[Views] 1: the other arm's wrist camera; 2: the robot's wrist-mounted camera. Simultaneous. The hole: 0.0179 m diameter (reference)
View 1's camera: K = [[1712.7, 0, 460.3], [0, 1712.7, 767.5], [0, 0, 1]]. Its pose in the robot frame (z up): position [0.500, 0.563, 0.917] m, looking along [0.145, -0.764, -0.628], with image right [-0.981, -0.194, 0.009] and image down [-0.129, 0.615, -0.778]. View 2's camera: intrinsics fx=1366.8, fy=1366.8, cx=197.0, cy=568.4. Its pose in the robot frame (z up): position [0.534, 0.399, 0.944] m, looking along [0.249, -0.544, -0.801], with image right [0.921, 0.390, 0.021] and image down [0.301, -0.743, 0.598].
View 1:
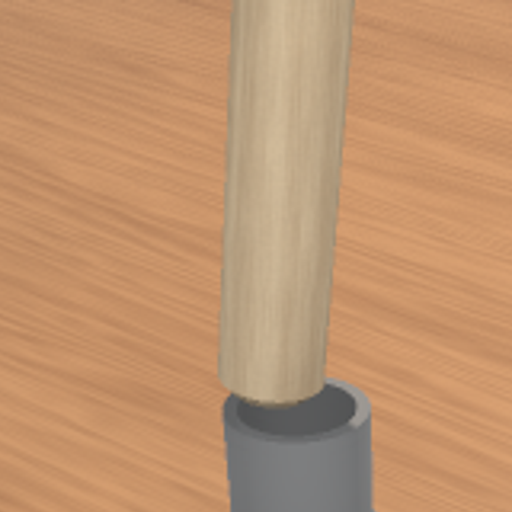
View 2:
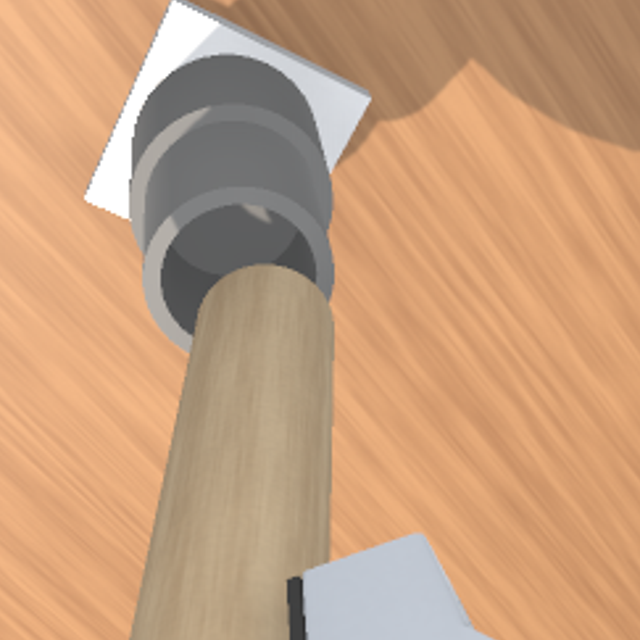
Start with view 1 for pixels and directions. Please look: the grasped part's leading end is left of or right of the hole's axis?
left
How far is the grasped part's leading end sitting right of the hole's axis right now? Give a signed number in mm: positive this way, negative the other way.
-3.7
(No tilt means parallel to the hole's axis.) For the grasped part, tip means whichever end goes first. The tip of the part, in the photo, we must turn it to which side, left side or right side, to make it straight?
right
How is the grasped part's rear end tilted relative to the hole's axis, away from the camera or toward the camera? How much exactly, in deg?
toward, 1°
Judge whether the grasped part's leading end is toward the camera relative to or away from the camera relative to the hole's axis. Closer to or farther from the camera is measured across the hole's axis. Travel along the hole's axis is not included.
away
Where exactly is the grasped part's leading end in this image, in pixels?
(270, 389)
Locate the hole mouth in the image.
(296, 407)
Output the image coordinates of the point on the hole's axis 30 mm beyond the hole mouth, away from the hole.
(285, 209)
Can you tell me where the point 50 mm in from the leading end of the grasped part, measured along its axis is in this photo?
(290, 45)
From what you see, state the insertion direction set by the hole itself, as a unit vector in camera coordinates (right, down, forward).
[-0.01, 0.78, 0.63]
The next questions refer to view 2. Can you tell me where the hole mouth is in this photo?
(238, 279)
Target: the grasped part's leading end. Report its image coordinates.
(266, 322)
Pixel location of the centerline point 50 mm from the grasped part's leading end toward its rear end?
(237, 569)
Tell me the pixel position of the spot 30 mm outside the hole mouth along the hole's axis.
(252, 411)
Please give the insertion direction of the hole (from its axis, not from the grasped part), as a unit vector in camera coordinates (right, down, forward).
[-0.02, -0.60, 0.80]
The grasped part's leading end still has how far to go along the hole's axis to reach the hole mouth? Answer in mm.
0.8 mm
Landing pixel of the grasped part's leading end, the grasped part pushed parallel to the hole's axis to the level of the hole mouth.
(265, 319)
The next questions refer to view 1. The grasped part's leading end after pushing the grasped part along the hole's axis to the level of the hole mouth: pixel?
(270, 394)
